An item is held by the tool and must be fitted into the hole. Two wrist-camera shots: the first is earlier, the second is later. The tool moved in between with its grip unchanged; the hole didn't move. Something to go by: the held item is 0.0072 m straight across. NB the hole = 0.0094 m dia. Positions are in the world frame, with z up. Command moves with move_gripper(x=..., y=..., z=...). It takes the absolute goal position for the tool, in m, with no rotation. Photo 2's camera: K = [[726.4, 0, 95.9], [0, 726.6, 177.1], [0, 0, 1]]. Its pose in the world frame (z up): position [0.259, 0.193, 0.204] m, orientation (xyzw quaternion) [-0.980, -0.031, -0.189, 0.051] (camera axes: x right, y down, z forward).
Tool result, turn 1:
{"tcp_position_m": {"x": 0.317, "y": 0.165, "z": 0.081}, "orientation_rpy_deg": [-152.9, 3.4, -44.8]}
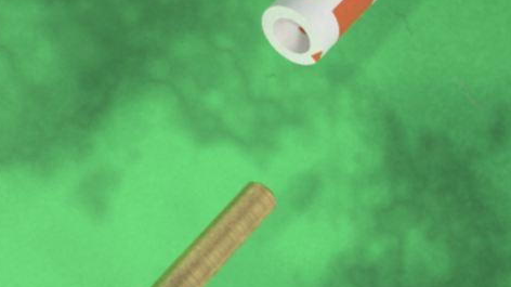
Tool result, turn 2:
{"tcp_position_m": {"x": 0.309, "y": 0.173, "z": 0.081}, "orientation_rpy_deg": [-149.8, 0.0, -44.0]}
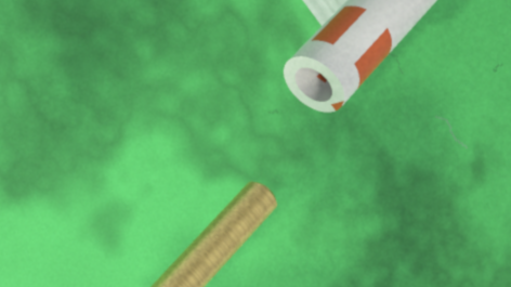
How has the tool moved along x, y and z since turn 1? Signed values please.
{"x": -0.008, "y": 0.008, "z": 0.000}
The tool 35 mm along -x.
move_gripper(x=0.274, y=0.173, z=0.081)
